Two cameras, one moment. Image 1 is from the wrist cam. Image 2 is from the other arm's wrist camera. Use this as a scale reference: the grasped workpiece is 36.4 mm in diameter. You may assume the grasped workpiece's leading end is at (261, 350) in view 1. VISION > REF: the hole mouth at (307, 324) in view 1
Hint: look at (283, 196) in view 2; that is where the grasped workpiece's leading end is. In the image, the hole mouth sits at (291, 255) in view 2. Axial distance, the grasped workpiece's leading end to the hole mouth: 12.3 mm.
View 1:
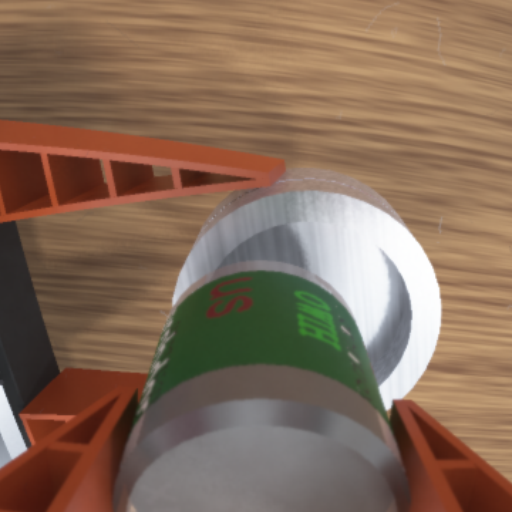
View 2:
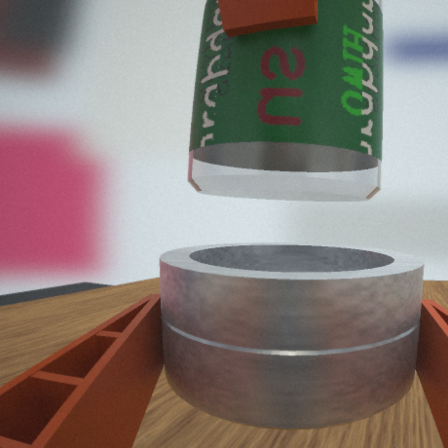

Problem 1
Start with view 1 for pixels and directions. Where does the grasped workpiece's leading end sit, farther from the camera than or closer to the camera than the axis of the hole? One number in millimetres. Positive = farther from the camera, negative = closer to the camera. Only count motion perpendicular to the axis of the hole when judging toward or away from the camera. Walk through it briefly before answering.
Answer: View 1: leading end at (261, 350), hole at (307, 324)
View 2: leading end at (283, 196), hole at (291, 255)
Let g be the gap along the axis, d the offset away from view 1's camera, and s the offset to the right in view 1
s ≈ -8.8 mm
In view 1 it looks 4.0 mm out along the axis: 0.43 g + 0.9 d + 0.08 s = 4.0
In view 2 it looks 11.1 mm out along the axis: 0.99 g - 0.02 d + 0.12 s = 11.1
Solving: g = 12.3 mm, d = -0.6 mm
Answer: -0.6

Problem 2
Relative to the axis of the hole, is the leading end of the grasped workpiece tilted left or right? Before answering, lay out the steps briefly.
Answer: Leading end at (261, 350)
30 mm back along its center line: (261, 452)
If it were straight, that would be at (252, 449)
The difference has a component of 8.7 px right
At about 7.16 px/mm, that's 8.7 / 7.16 = 1.2 mm
Its tail end leans asin(1.2 / 30) = 2° that way, so its leading end points left
Answer: left

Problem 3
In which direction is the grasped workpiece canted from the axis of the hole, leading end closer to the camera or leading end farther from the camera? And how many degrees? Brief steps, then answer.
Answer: If it were straight, the grasped workpiece would be seen about 28° from end-on
It's seen about 29° from end-on
Its tail end leans 29 - 28 = 1° farther from the camera, so its leading end points closer to the camera
Answer: closer, 1°

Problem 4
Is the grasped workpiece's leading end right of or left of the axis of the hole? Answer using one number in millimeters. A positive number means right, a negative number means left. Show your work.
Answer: Leading end at (261, 350), hole at (307, 324)
Gap along the axis ≈ 12.3 mm
Pushed straight in, it lands at (263, 321)
Its miss has a component of 43.7 px left
Scale that way ≈ 4.94 px/mm
Offset = 43.7 / 4.94 = 8.8 mm
Answer: -8.8
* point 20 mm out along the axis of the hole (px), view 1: (310, 374)
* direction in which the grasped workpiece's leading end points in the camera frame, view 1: [-0.02, -0.42, 0.91]
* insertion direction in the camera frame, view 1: [0.02, -0.41, 0.91]
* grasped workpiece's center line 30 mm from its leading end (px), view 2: (291, 48)
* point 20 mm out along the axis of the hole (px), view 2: (294, 160)
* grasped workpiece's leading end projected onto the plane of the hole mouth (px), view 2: (282, 260)

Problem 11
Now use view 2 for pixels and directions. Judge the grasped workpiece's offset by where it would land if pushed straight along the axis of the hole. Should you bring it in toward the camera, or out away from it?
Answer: Out away from it
